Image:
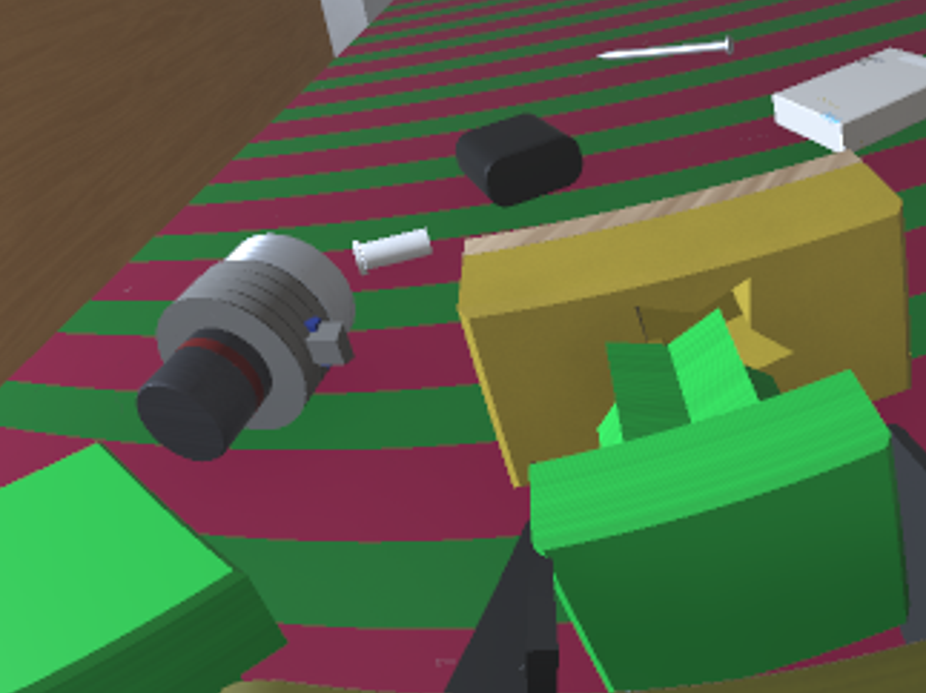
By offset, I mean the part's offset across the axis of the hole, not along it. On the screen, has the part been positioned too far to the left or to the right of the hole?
It has been positioned too far to the left.

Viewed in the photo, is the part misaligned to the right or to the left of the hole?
Left

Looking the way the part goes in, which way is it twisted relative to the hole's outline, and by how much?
Counterclockwise, 5°
